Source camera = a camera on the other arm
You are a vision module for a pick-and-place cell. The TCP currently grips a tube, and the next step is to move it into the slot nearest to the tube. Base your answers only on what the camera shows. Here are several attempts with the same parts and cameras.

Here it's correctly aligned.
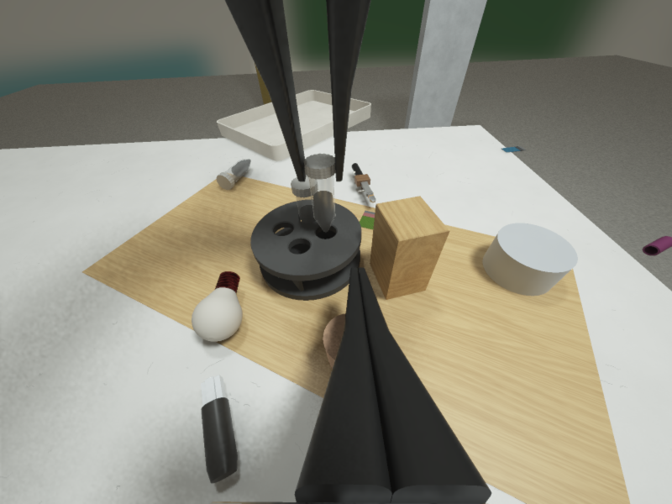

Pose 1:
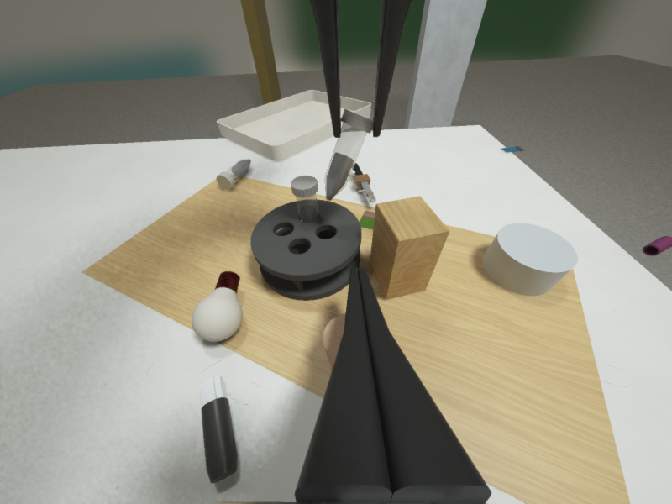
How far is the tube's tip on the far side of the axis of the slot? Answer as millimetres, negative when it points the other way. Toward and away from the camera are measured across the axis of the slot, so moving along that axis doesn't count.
+5.2
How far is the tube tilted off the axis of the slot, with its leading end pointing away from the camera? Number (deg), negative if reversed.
-14
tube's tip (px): (328, 200)
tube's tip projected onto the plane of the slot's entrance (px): (330, 226)
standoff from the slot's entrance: 28.6 mm

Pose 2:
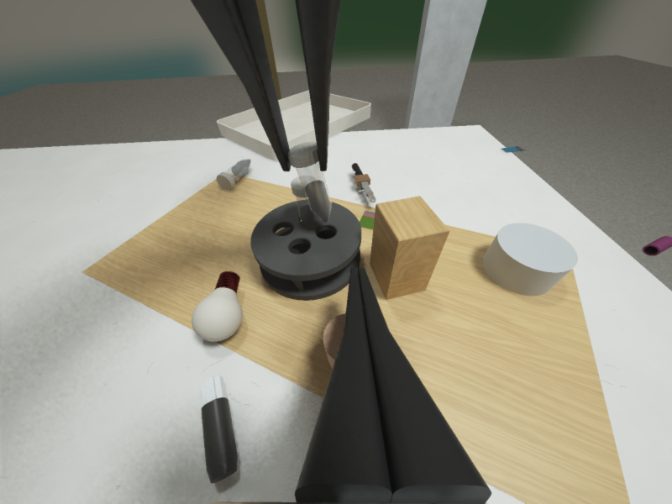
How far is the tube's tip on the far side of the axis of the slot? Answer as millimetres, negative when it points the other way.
+2.4
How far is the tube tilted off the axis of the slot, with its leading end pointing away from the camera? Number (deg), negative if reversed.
-2
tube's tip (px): (326, 221)
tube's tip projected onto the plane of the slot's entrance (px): (326, 229)
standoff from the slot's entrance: 8.6 mm

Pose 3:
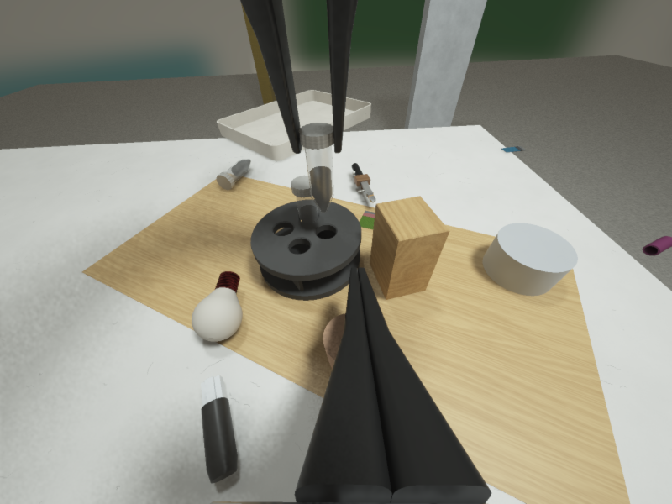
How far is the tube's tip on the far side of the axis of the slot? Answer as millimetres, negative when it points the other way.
-0.2
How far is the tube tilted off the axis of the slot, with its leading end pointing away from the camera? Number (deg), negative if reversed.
0
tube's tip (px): (323, 211)
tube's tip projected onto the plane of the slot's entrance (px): (325, 231)
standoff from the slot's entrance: 21.6 mm

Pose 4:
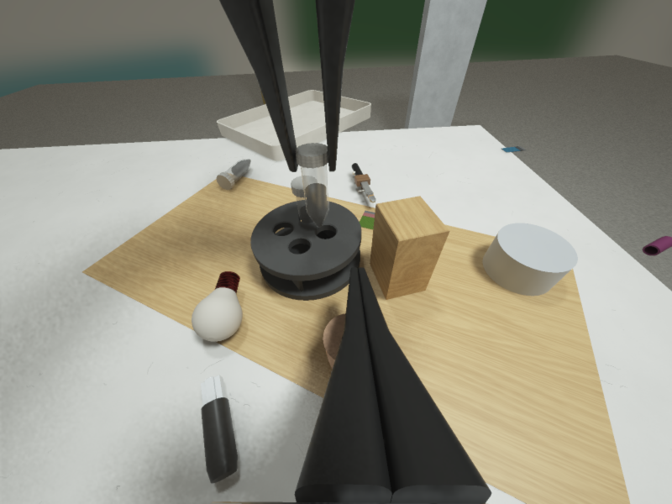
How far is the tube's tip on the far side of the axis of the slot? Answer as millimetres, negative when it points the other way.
-3.7
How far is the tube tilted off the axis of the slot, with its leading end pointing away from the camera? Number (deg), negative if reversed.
-2
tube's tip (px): (319, 226)
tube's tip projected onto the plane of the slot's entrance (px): (320, 234)
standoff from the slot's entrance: 9.7 mm

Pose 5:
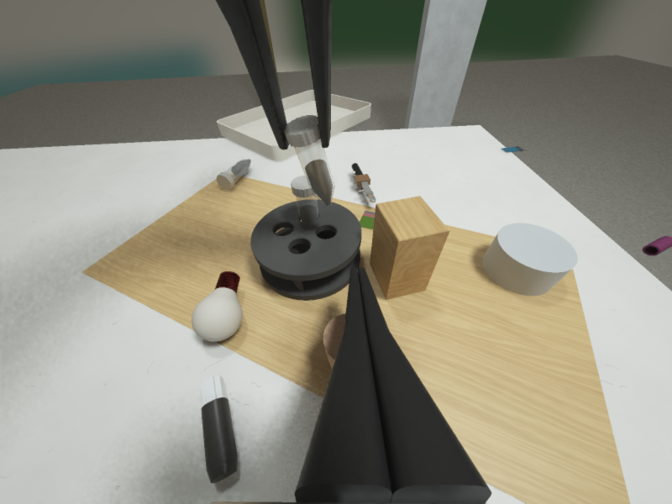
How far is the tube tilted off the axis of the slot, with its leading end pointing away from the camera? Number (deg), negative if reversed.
+5
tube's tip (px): (328, 204)
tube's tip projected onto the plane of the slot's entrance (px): (330, 230)
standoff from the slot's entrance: 28.3 mm

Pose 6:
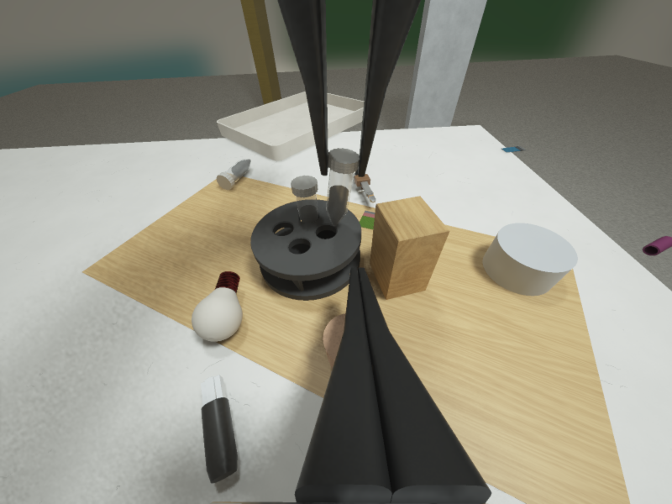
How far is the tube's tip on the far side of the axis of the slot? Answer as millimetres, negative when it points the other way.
+5.1
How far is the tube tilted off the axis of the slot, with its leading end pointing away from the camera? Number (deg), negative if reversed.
+1
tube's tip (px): (334, 224)
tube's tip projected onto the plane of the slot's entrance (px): (334, 226)
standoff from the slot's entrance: 2.5 mm

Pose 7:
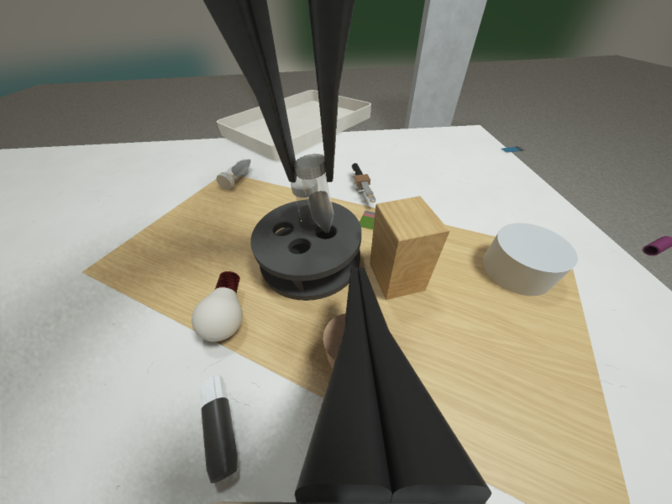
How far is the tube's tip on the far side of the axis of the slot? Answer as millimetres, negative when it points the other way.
-1.9
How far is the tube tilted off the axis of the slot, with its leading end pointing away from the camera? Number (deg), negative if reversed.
-2
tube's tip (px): (327, 231)
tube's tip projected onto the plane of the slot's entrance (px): (327, 232)
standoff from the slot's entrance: 1.7 mm
